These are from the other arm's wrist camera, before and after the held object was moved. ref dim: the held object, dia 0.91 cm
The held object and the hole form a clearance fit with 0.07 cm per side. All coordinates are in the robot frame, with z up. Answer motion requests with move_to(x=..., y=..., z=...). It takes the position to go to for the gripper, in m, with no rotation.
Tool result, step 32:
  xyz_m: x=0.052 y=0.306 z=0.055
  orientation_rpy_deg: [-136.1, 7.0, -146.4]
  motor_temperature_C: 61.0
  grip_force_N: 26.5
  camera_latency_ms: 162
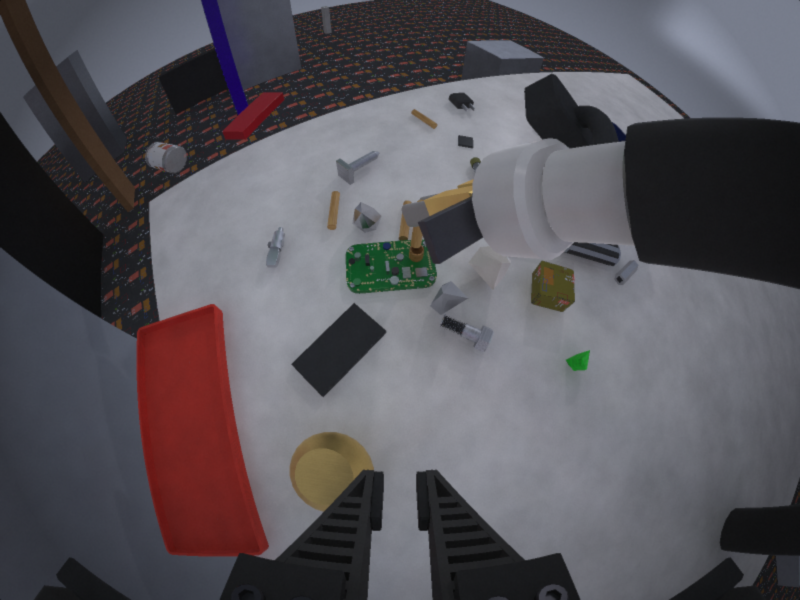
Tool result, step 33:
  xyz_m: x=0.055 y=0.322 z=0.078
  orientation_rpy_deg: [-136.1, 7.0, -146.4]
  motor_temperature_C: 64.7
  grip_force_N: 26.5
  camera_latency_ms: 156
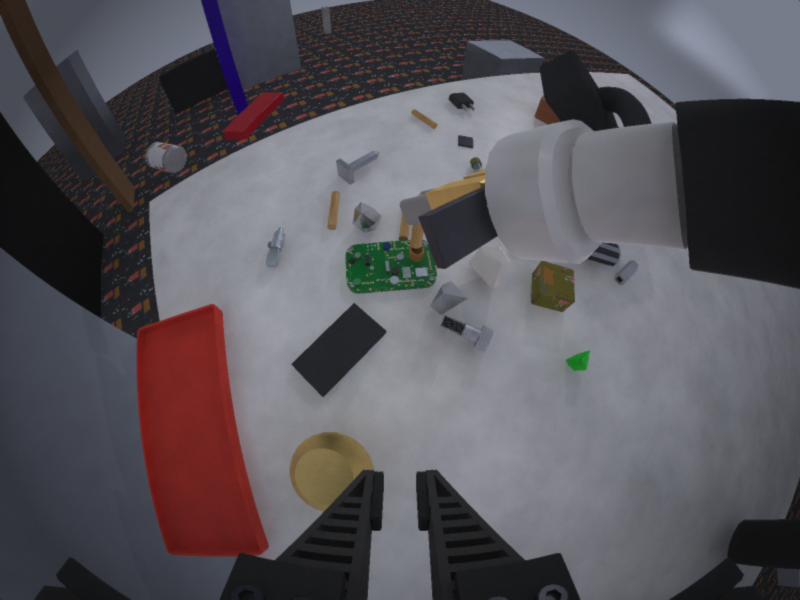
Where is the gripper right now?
x=0.055 y=0.322 z=0.078
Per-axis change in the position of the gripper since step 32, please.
x=0.003 y=0.016 z=0.023
